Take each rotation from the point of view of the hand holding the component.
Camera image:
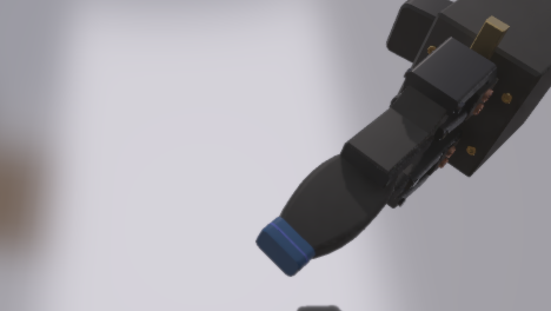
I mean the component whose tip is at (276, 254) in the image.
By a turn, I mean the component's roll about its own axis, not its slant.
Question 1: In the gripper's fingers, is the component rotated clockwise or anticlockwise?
anticlockwise
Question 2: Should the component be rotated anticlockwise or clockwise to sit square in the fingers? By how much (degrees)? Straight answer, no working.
8.5° clockwise
